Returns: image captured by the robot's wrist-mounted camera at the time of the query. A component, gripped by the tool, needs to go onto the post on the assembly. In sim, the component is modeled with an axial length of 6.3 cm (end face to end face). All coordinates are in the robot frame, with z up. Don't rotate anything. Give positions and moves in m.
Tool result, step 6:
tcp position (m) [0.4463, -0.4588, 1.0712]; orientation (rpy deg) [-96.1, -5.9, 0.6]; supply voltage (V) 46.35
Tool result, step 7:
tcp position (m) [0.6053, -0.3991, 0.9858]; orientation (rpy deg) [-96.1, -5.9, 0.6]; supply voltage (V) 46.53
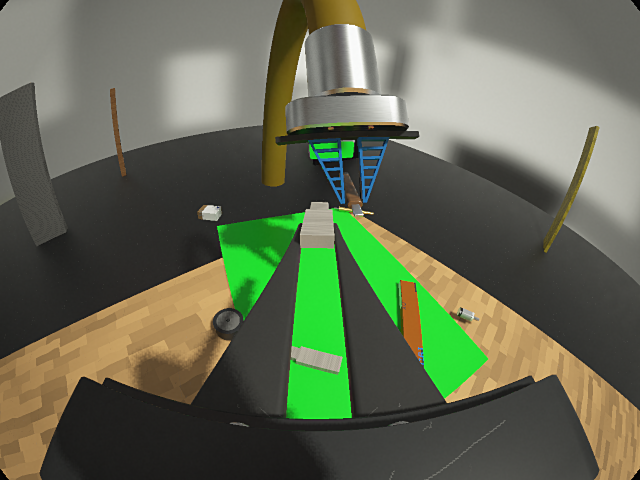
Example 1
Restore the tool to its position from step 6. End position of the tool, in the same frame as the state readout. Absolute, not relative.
[0.4463, -0.4588, 1.0712]
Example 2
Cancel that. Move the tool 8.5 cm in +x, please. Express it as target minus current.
[0.0850, 0.0000, 0.0000]
